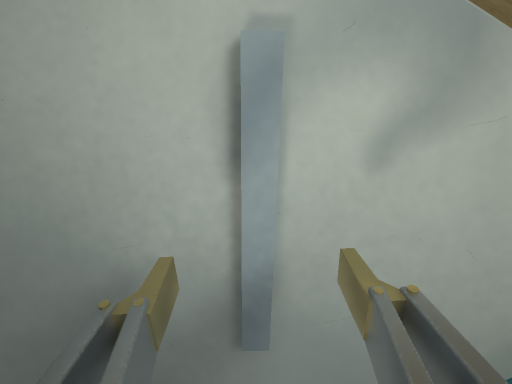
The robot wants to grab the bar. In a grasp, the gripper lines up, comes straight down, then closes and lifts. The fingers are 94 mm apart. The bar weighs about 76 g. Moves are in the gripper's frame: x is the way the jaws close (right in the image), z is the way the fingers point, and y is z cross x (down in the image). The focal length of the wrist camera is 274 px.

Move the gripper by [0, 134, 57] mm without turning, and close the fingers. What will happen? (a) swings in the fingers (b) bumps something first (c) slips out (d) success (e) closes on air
d

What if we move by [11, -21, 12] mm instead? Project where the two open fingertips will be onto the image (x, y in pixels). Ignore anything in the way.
[195, 230] and [354, 223]
